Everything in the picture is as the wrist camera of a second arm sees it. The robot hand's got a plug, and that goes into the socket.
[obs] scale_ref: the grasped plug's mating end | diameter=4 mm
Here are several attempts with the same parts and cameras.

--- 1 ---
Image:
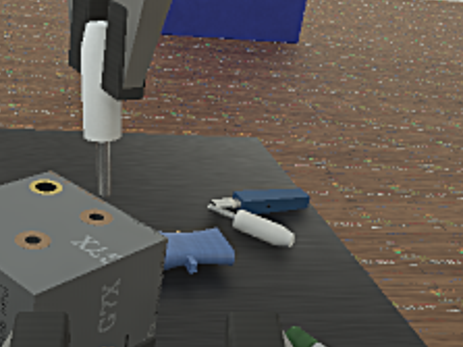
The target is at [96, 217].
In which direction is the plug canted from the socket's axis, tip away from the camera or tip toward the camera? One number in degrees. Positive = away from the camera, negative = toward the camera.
-3
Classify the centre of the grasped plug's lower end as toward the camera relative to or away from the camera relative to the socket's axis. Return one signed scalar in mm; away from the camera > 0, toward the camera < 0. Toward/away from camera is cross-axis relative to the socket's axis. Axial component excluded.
-4.3
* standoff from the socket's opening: 9.7 mm

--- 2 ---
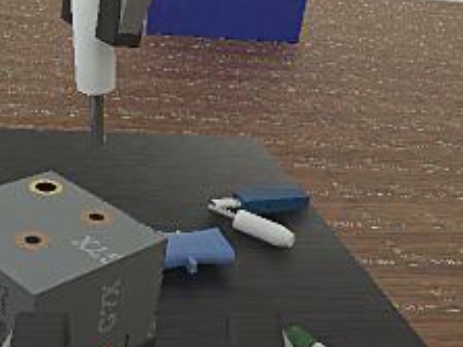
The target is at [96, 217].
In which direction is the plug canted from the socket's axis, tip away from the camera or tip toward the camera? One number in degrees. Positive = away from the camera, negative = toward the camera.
10
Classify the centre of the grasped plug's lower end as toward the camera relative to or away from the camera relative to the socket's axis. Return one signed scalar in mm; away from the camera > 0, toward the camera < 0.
-0.8
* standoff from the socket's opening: 24.2 mm

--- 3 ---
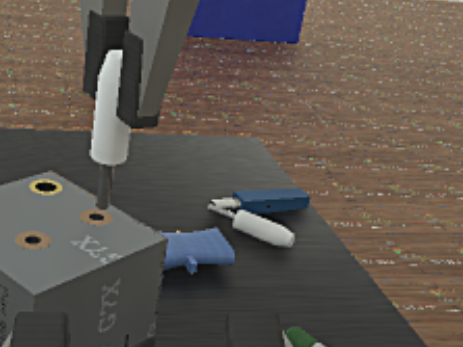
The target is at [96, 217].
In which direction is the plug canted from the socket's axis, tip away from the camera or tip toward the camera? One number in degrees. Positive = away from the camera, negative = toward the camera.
7
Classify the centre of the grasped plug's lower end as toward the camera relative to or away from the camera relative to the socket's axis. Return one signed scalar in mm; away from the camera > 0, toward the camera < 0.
1.7
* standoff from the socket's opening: 2.5 mm

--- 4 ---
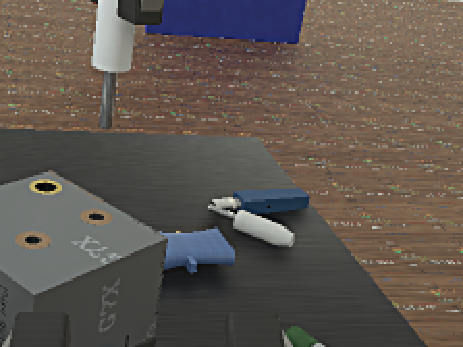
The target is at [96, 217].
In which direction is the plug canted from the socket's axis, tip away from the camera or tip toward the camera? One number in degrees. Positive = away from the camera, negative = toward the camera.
0
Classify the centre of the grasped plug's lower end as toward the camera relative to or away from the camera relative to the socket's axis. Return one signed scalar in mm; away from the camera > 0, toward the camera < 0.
0.0
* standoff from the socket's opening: 28.6 mm

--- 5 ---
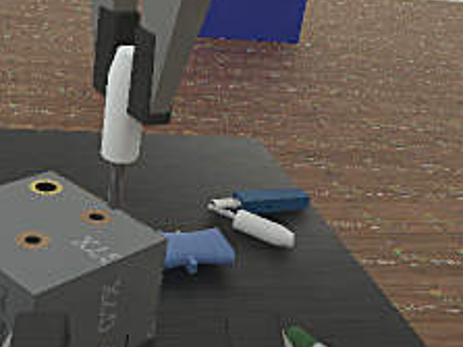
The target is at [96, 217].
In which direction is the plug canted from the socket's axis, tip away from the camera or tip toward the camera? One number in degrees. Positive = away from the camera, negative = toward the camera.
6
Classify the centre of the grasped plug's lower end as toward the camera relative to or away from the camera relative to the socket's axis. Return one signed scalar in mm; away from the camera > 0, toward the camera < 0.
-1.7
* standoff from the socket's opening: 4.9 mm

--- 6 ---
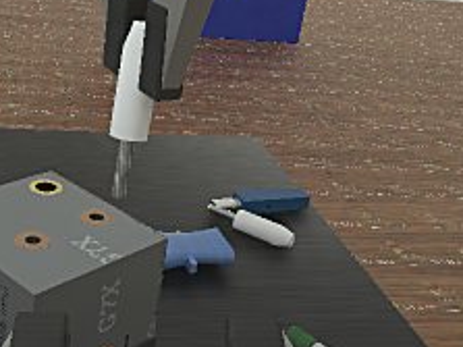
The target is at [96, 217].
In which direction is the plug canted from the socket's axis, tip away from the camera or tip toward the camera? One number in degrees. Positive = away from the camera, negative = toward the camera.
-9
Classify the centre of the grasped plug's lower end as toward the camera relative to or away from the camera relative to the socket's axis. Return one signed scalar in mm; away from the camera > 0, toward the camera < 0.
-8.4
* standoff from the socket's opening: 11.2 mm

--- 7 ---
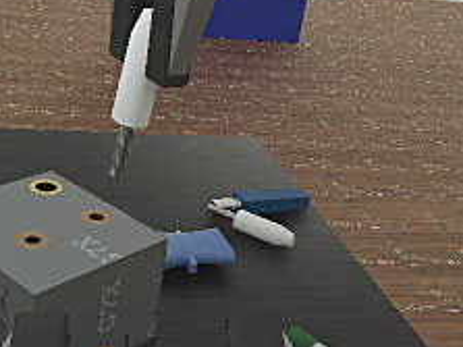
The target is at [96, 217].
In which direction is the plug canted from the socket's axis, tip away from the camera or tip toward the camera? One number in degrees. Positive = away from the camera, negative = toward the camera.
1
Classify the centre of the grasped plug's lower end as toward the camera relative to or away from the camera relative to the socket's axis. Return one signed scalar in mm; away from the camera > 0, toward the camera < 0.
-1.0
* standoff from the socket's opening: 14.3 mm

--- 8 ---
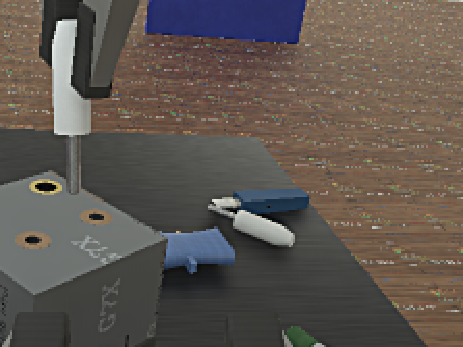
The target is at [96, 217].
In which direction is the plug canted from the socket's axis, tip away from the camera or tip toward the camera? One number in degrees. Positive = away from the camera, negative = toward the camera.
-10
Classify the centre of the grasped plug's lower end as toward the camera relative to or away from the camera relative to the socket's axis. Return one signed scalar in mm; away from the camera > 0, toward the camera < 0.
-1.4
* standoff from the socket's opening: 8.0 mm
